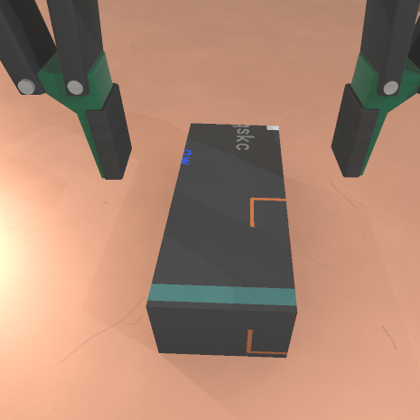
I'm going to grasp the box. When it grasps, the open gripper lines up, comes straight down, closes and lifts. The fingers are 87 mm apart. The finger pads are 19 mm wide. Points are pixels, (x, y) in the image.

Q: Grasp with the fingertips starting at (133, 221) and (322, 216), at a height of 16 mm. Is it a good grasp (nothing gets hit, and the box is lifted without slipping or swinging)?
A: Yes.
